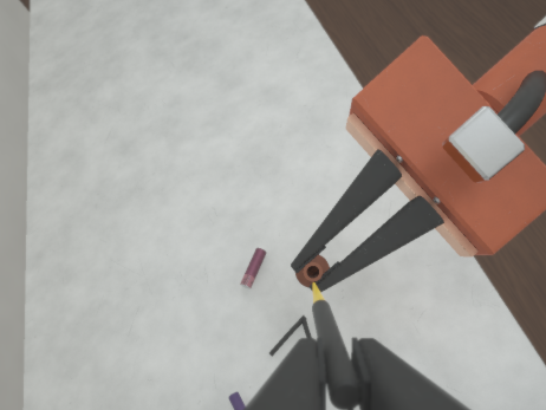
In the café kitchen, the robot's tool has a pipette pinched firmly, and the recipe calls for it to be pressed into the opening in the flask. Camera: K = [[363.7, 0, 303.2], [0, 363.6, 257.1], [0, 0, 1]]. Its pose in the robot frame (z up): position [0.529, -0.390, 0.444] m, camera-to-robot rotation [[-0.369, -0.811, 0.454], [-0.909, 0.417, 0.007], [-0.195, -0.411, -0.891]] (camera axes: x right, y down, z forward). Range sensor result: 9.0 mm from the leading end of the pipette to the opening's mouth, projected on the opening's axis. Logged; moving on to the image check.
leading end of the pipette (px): (313, 283)
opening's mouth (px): (313, 271)
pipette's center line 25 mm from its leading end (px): (316, 293)
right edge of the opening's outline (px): (319, 271)
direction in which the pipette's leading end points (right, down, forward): [-0.03, -0.14, 0.99]
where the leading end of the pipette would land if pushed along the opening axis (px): (313, 282)
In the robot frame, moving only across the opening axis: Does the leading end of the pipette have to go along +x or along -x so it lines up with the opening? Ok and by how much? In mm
+x, 5.6 mm
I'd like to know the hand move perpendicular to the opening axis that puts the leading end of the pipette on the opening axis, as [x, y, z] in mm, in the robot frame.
[5.6, -2.4, 2.7]
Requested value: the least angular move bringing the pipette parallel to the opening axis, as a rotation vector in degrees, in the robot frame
[1, 10, 1]
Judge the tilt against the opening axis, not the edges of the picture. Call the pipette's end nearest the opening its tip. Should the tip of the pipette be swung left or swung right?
It should be swung right.
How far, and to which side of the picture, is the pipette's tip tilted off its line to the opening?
3° to the left
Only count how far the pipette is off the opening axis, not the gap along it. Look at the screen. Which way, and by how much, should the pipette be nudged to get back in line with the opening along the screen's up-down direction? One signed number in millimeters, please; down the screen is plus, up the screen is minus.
-6.7 mm
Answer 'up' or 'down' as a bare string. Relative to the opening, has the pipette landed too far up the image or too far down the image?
down
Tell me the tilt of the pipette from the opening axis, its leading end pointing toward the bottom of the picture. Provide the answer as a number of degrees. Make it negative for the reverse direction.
-9
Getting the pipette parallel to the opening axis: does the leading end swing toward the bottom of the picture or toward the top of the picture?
down
